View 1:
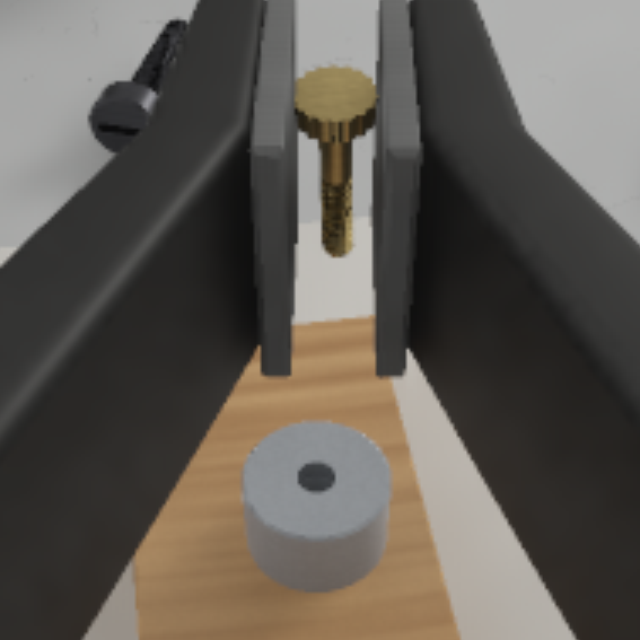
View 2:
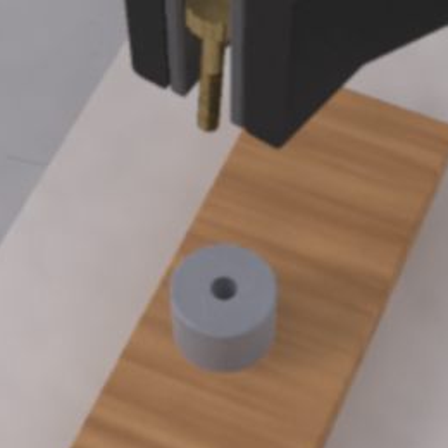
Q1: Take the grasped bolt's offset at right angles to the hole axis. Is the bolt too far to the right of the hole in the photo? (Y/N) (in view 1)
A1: Y
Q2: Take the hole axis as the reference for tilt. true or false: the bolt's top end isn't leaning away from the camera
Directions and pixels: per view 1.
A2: true
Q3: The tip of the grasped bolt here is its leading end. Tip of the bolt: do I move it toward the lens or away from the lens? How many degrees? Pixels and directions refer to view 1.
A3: Toward the lens, 5°
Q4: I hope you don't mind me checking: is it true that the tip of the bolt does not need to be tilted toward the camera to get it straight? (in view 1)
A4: No
